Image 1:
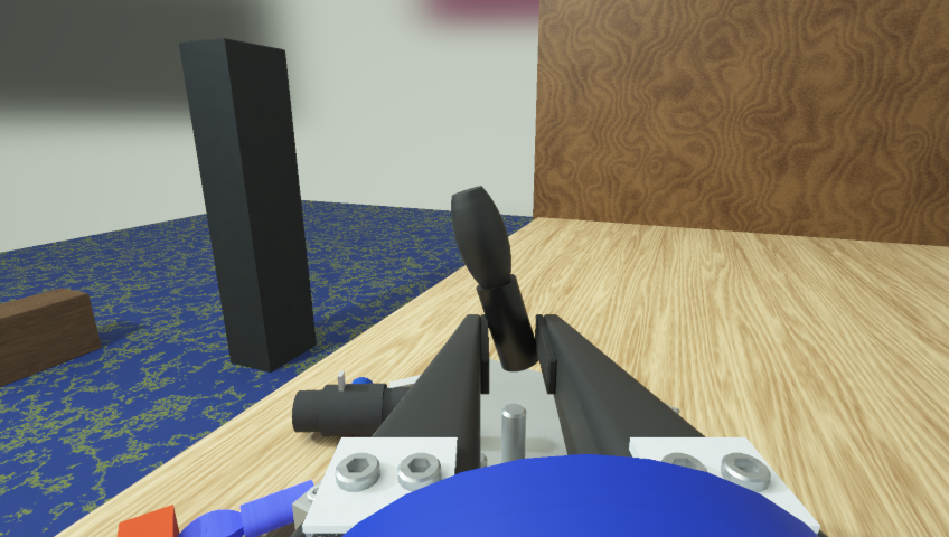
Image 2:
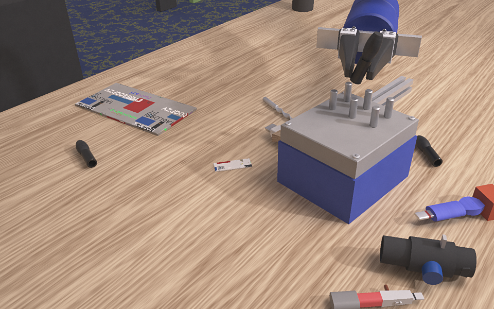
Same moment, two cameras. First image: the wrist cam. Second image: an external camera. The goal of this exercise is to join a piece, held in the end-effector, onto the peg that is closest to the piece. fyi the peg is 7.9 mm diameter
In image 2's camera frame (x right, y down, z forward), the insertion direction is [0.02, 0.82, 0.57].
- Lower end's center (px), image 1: (521, 361)
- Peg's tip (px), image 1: (514, 408)
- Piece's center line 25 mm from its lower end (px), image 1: (497, 286)
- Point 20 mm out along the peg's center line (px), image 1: (515, 351)
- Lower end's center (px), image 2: (355, 81)
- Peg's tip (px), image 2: (354, 98)
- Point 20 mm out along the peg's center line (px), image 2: (356, 80)
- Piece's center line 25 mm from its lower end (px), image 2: (365, 60)
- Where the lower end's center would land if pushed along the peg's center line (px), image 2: (353, 97)
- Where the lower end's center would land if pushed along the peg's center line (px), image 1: (519, 414)
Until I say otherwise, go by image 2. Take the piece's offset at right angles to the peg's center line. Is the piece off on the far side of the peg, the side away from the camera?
Yes
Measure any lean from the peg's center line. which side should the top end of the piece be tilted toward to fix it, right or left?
left
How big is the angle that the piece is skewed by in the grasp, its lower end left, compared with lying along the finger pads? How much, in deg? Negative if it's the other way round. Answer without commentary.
+17
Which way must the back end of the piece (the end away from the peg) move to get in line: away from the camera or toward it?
Away from the camera
